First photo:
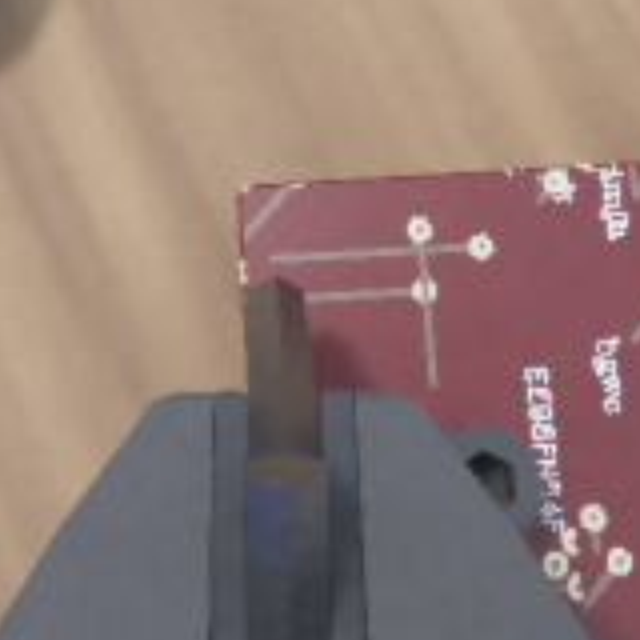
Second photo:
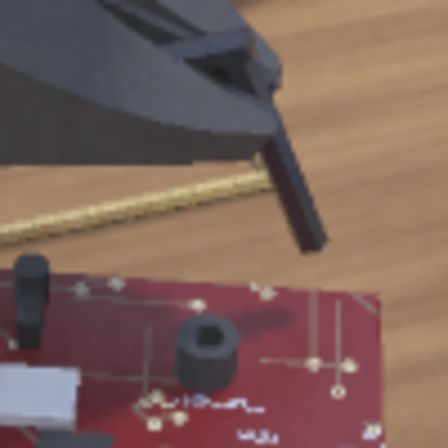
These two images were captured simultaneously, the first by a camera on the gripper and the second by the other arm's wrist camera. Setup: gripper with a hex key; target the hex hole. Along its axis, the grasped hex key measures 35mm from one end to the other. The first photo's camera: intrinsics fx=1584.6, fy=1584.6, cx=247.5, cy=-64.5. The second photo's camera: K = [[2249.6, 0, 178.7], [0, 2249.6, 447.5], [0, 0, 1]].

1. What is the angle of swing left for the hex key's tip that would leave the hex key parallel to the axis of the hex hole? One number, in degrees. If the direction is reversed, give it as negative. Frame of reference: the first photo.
-1.1
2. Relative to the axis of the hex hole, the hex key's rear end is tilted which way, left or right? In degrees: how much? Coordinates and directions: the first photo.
1.1° right
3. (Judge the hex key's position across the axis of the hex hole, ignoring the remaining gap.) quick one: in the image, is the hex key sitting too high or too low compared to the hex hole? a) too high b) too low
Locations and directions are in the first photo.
a
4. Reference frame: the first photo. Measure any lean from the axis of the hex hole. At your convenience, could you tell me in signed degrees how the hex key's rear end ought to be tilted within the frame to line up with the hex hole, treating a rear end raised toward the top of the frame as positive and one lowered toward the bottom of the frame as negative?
+21.9°
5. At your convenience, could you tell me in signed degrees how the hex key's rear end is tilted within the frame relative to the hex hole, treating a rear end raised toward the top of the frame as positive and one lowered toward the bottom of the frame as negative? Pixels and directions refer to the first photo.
-21.9°
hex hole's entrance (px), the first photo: [486, 484]
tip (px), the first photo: [276, 304]
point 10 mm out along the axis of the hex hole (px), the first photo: [505, 489]
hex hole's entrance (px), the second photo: [208, 336]
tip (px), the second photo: [312, 244]
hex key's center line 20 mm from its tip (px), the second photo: [266, 128]
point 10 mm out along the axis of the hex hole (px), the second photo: [213, 278]
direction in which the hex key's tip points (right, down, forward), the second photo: [0.32, 0.64, 0.70]
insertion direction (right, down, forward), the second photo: [-0.05, 0.66, 0.75]
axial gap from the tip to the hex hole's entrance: 3.8 mm
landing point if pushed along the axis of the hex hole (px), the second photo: [310, 266]
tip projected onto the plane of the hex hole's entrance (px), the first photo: [276, 308]
